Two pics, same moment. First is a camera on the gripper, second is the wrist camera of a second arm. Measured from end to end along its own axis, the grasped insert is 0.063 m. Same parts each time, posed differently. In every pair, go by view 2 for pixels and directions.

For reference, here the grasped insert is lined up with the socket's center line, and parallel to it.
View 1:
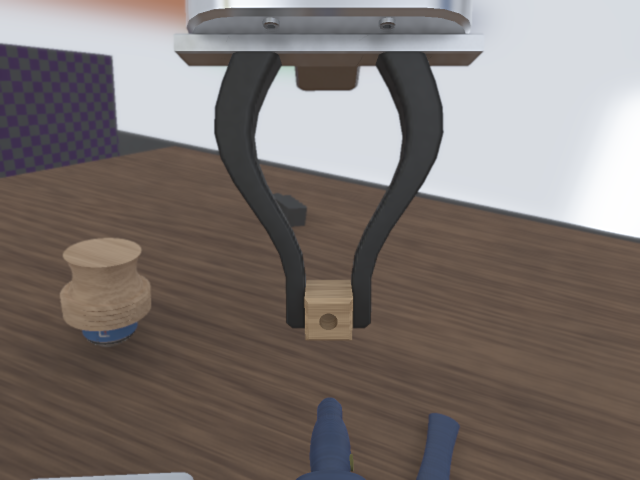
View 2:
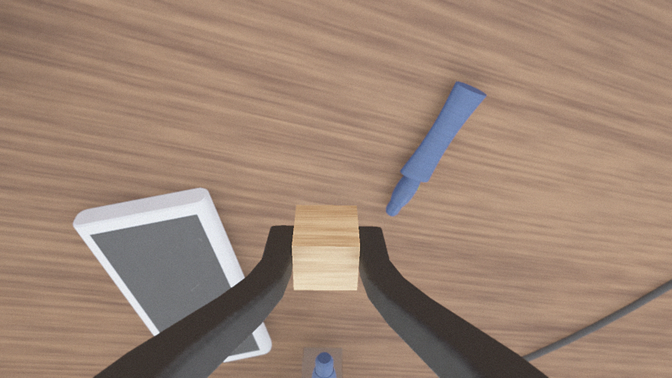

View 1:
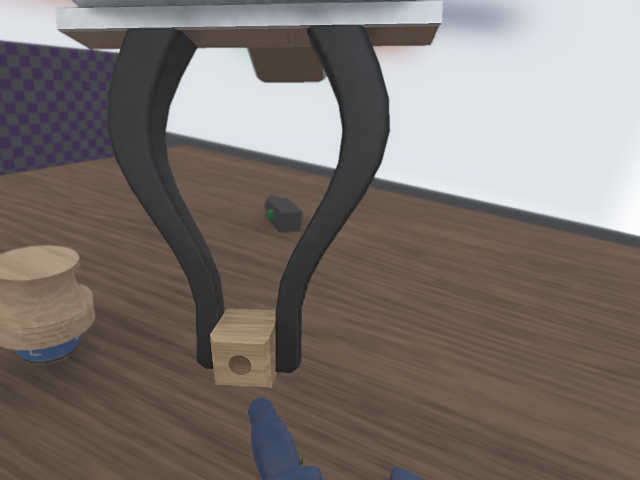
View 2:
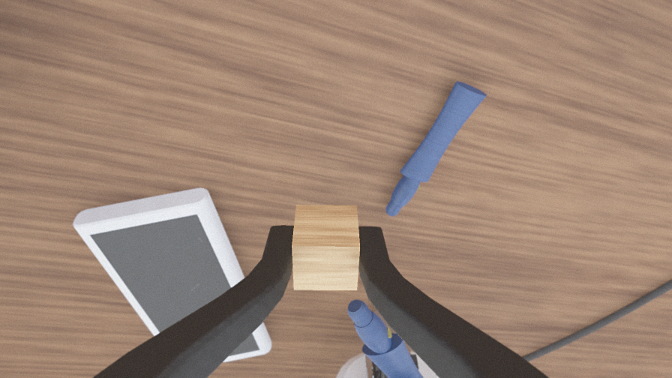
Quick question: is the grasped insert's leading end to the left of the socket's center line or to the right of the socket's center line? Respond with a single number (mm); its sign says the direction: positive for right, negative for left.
8.5

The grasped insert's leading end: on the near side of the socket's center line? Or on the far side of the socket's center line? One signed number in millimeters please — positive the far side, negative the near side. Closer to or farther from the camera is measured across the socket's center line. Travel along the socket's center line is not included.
0.5

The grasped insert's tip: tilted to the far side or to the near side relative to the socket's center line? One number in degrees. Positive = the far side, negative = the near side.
-4
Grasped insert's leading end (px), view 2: (354, 305)
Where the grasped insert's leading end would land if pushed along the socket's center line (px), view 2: (357, 270)

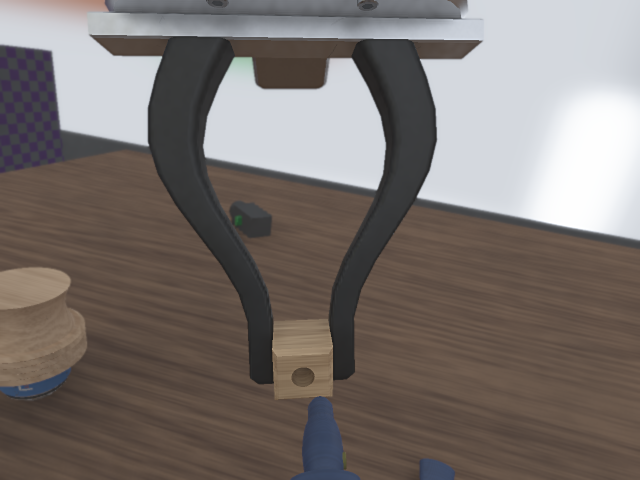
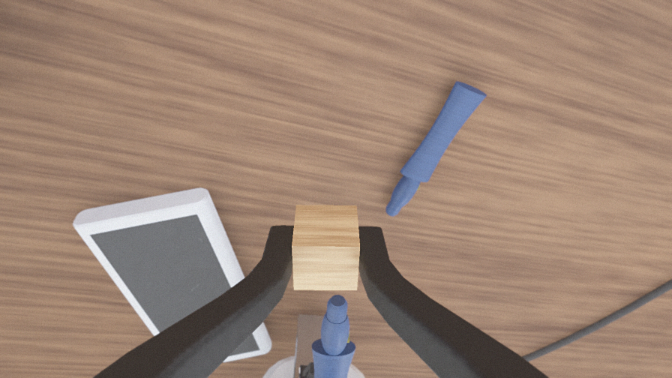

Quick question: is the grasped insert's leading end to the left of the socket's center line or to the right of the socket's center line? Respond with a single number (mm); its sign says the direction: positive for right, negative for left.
3.6

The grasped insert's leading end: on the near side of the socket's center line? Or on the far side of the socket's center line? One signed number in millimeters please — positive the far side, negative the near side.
-0.6

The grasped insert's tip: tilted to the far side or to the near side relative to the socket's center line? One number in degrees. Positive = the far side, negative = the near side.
0
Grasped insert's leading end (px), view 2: (337, 300)
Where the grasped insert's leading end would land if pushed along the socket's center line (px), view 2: (338, 272)

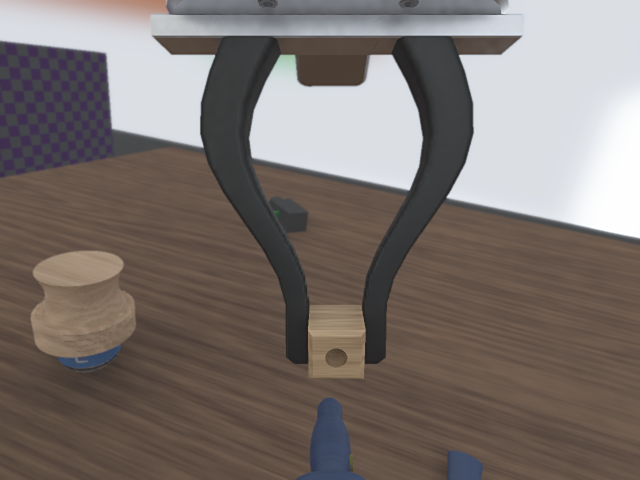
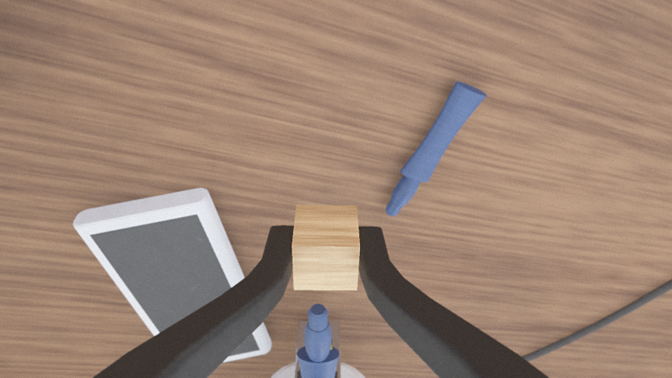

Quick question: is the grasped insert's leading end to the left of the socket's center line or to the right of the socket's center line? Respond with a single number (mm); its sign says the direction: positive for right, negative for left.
-2.0

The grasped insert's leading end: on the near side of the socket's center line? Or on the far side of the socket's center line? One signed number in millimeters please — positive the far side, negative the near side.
1.2

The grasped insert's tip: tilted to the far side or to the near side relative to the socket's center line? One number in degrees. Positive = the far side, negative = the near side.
0
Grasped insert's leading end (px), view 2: (318, 309)
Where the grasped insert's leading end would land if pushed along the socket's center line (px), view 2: (317, 267)

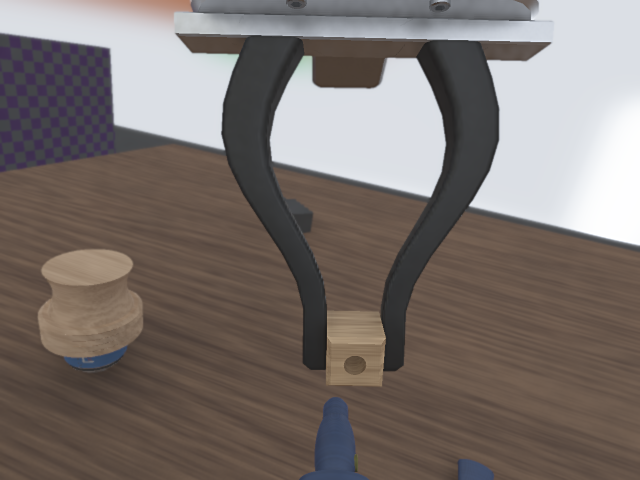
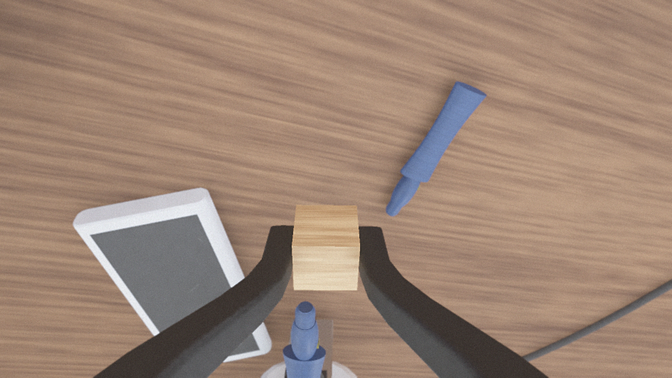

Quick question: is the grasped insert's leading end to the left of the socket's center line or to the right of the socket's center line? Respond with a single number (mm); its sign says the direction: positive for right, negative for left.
-5.6

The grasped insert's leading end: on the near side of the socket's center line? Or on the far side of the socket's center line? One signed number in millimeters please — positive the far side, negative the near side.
0.4

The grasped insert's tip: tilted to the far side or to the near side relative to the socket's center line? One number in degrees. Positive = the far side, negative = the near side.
0
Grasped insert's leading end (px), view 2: (305, 307)
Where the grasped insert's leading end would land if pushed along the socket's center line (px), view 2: (304, 269)

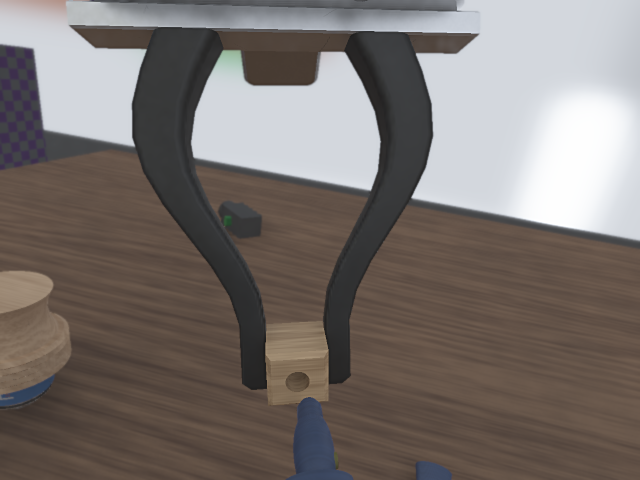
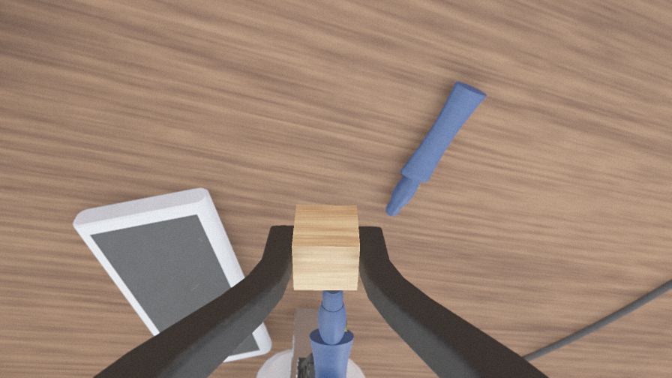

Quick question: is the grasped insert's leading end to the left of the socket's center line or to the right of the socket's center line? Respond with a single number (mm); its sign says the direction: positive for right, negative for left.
2.2

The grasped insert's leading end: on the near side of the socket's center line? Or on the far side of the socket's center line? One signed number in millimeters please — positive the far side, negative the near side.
0.7

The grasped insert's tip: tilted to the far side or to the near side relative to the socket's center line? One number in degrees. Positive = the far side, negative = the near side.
0
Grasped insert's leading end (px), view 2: (333, 288)
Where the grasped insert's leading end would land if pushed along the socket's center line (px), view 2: (333, 268)
